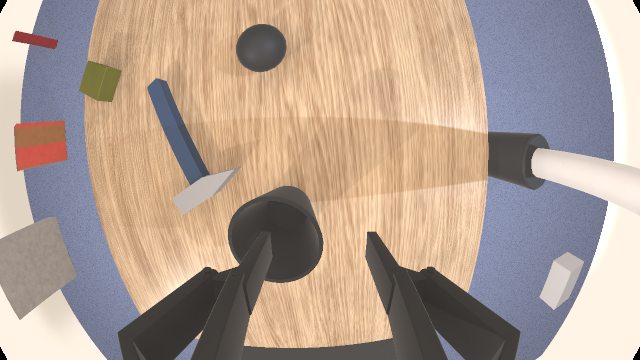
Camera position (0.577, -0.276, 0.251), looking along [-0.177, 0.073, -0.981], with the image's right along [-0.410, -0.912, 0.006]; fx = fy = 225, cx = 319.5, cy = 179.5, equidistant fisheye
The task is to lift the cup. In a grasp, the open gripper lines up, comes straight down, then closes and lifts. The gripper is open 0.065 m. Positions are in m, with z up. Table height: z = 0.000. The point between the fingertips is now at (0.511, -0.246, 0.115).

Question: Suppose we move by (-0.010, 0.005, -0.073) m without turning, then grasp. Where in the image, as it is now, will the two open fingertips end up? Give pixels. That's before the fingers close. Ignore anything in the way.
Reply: (285, 221) and (350, 221)

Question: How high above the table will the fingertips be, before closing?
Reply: 0.043 m

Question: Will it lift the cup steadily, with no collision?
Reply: Yes

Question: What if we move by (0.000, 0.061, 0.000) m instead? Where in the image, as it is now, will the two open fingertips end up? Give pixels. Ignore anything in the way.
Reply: (206, 268) and (287, 275)

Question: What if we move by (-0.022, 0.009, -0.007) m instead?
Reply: (276, 267) and (362, 267)

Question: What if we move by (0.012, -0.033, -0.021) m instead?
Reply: (308, 202) and (394, 201)

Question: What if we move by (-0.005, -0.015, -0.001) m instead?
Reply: (294, 242) and (388, 240)
